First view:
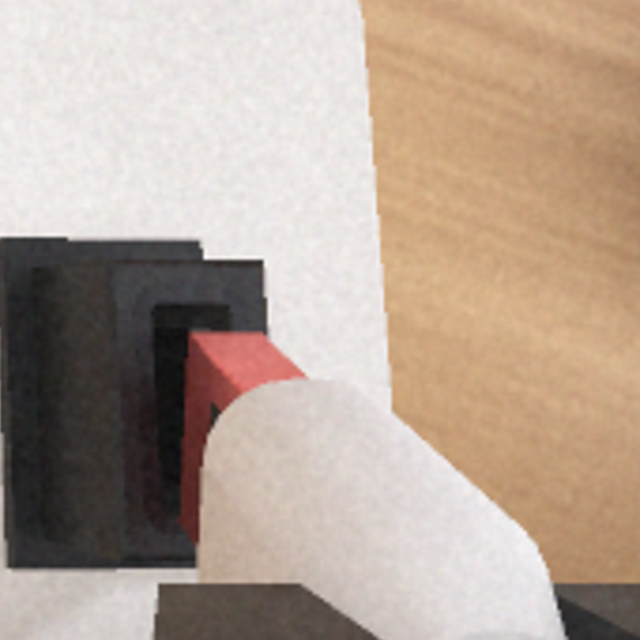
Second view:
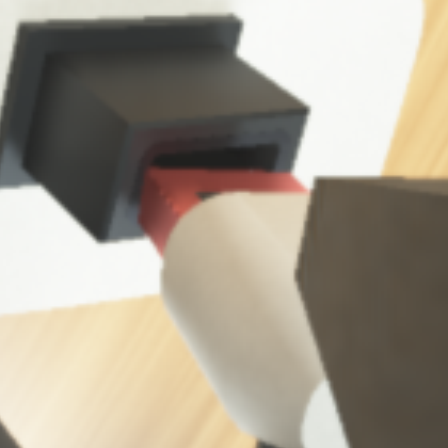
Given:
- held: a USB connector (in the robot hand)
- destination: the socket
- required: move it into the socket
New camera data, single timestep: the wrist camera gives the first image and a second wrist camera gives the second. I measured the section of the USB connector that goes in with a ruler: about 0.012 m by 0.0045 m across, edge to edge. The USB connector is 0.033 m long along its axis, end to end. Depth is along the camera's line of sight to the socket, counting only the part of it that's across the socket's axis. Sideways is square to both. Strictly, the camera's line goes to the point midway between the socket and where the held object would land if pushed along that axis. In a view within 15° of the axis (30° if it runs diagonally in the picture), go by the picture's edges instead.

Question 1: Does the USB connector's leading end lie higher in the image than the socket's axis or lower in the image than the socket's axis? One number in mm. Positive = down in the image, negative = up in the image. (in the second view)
1
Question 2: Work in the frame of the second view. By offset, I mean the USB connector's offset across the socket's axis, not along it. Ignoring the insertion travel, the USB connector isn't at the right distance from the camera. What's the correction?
Move it farther from the camera.
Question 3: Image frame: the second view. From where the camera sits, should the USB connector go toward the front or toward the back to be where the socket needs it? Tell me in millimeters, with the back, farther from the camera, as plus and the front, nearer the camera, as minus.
+1 mm
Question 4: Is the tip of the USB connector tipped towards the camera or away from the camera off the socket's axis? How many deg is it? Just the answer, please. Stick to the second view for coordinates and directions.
away, 20°
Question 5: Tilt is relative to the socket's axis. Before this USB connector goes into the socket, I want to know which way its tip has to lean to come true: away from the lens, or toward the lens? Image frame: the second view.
Toward the lens
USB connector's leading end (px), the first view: [220, 428]
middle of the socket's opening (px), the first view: [196, 408]
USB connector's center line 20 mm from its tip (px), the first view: [356, 590]
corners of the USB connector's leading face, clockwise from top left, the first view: [187, 331], [263, 331], [253, 524], [177, 524]
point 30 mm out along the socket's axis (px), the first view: [499, 434]
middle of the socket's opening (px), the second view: [211, 177]
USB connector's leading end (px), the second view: [215, 197]
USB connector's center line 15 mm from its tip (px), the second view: [281, 279]
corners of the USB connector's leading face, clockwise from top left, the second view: [145, 167], [293, 171], [283, 226], [135, 223]
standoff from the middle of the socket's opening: 2 mm
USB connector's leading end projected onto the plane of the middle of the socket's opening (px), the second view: [199, 183]
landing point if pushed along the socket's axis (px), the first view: [203, 426]
